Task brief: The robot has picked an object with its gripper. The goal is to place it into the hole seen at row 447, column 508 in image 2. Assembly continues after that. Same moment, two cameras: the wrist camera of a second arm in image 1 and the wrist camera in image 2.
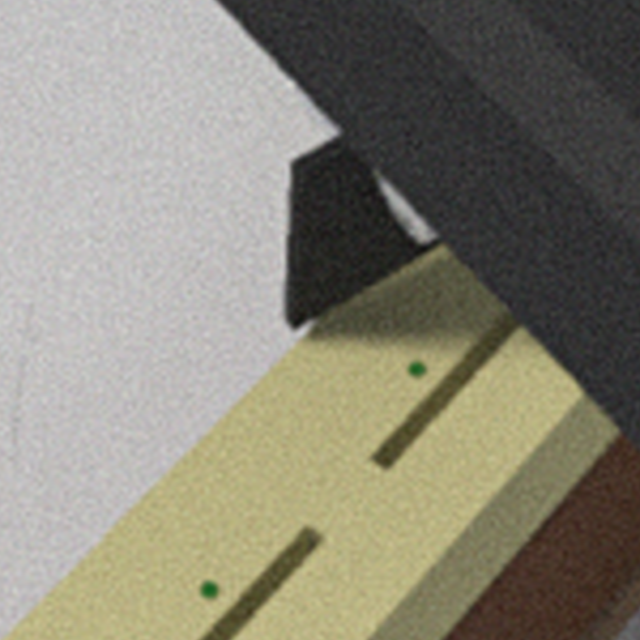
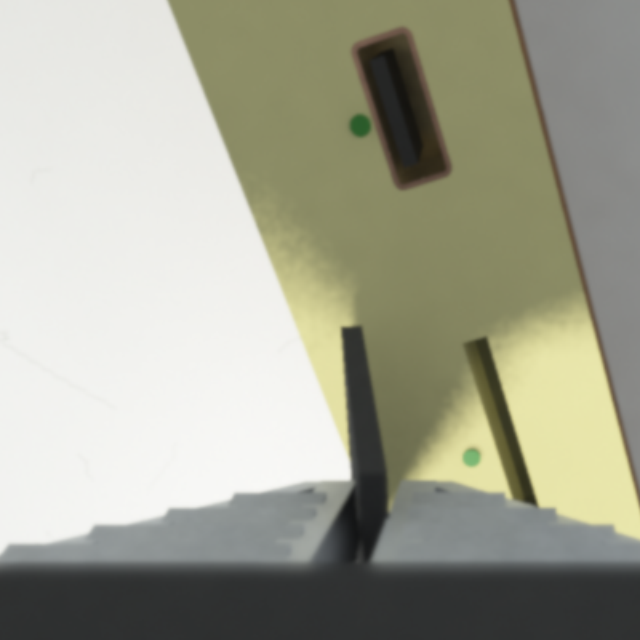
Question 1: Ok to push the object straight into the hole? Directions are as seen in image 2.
No. Tilt the object's tail end 9 deg to the left, pivoting on its leading end. Roll it 17 deg anticlockwise, as seen from its tail end. Move the object 15.8 mm to the right. Then guide it straight in.
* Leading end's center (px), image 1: (378, 273)
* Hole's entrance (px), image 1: (447, 389)
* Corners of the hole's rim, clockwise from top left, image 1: (504, 312), (523, 323), (387, 471), (367, 458)
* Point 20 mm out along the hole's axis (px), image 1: (453, 273)
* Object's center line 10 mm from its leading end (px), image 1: (384, 226)
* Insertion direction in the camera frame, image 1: [0.02, 0.60, 0.80]
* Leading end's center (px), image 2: (358, 437)
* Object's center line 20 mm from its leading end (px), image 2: (370, 533)
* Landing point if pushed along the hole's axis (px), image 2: (360, 428)
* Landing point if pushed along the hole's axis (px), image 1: (378, 287)
